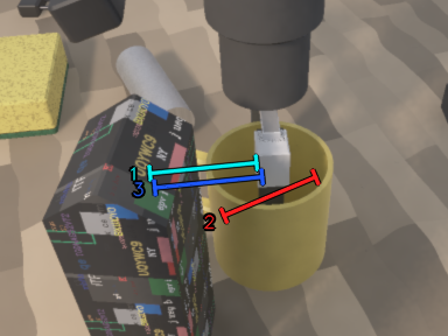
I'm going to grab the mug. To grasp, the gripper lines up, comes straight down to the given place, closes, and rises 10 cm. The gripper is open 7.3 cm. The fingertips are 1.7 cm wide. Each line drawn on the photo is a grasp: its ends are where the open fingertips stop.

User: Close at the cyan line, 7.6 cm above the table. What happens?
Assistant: It's held firmly, and lifts cleanly.
